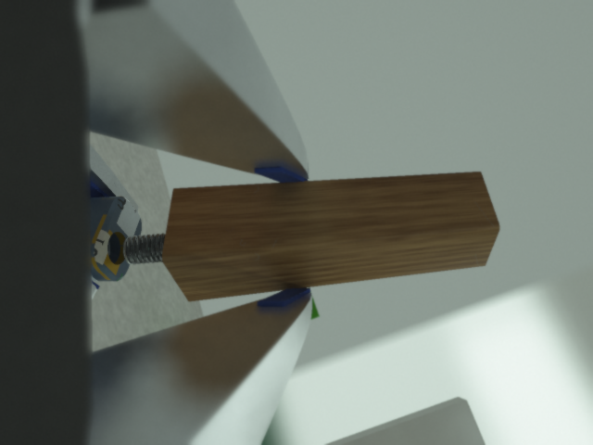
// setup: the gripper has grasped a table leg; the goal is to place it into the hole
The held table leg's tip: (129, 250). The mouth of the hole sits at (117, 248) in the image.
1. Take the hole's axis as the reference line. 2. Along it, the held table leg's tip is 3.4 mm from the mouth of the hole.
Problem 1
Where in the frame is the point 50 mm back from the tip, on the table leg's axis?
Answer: (275, 237)
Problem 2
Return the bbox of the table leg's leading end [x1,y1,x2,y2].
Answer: [122, 236, 135, 264]
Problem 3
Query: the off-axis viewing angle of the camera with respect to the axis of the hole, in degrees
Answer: 56 degrees
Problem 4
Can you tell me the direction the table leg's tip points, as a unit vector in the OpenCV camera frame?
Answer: [-0.99, 0.09, 0.08]
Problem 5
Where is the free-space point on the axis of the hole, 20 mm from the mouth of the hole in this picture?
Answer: (171, 247)
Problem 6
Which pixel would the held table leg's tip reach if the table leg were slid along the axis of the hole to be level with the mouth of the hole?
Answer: (120, 250)
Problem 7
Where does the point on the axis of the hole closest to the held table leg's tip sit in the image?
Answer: (126, 248)
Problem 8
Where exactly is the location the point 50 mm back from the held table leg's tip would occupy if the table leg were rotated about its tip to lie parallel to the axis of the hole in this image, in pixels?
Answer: (270, 247)
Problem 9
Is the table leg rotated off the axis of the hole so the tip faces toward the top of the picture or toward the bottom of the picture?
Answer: down
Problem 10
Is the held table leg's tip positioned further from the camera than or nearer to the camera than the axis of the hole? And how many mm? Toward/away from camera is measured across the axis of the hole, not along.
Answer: further, 1.3 mm
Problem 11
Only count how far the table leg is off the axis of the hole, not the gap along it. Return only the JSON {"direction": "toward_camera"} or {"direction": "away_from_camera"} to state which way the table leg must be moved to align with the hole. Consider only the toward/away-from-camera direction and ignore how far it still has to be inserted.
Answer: {"direction": "toward_camera"}
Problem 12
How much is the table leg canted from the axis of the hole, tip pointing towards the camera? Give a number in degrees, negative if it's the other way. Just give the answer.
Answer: 9
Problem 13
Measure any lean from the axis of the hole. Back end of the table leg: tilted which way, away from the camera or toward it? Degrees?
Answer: Away from the camera, 9°
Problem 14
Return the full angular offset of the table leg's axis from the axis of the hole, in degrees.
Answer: 10 degrees
